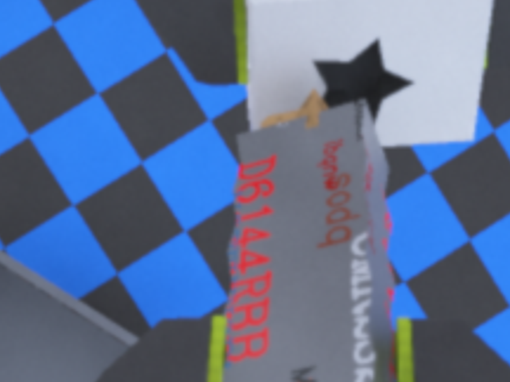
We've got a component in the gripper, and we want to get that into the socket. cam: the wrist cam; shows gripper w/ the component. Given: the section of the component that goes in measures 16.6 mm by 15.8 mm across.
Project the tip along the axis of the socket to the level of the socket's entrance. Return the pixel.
(311, 114)

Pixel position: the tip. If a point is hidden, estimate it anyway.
(313, 126)

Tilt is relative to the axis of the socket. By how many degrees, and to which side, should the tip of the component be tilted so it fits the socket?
6° to the left

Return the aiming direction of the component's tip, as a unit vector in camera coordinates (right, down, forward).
[0.04, -0.78, 0.62]

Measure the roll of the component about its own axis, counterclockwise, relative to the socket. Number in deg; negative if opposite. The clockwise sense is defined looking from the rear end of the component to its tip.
18

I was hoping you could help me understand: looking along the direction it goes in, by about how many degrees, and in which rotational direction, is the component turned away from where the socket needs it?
18° counterclockwise

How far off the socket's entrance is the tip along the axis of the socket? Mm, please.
3.4 mm

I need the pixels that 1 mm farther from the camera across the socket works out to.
5.2

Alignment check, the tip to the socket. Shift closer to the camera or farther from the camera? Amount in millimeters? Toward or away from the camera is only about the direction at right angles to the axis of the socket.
closer, 3.4 mm

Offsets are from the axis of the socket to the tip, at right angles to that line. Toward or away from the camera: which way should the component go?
Toward the camera

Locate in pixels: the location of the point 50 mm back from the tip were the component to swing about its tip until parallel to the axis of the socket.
(349, 356)

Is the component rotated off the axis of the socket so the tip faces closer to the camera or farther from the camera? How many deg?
farther, 1 degree

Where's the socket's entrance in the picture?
(358, 86)
